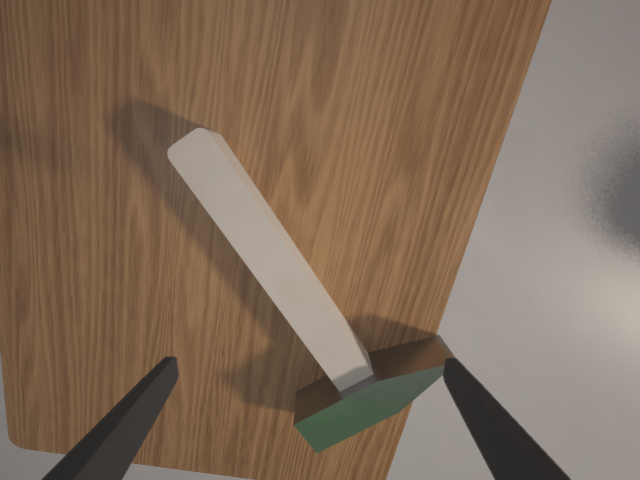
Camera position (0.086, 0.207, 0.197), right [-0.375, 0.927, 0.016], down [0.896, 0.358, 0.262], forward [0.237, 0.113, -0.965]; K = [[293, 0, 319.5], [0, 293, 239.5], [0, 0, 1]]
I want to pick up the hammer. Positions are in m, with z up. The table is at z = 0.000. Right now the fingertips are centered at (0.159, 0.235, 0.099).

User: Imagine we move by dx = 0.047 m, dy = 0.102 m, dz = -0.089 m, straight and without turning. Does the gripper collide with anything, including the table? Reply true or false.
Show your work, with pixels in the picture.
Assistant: Path of the gripper's tip: (312, 366) to (414, 376)
Height above the table: 0.099 m to 0.009 m
After 0.121 m, a finger hits the hammer at (328, 370).
Answer: true

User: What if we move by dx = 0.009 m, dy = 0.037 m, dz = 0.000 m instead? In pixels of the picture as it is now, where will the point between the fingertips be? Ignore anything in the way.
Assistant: (386, 411)

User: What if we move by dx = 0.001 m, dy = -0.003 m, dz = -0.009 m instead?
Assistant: (304, 350)

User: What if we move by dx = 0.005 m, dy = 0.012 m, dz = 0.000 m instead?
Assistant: (334, 385)

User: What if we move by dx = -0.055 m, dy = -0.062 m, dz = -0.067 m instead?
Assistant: (244, 168)
